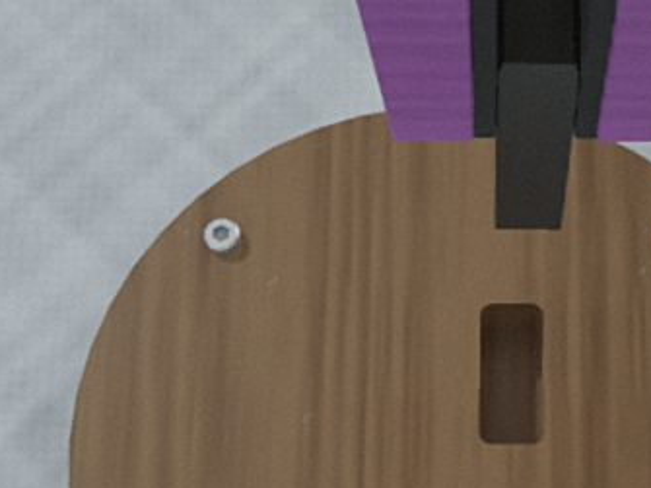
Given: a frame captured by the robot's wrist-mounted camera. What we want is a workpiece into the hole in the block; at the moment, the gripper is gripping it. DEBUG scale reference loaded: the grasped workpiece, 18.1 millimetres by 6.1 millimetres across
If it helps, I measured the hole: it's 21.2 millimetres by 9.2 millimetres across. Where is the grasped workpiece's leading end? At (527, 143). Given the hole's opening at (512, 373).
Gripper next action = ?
It's lined up and straight, so slide it straight in.
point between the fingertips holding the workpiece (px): (534, 50)
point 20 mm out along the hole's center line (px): (515, 308)
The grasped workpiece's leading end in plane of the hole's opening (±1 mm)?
no
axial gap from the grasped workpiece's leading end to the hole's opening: 54.3 mm
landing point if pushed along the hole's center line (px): (514, 376)
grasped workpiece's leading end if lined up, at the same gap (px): (524, 139)
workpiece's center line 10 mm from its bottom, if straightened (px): (531, 71)
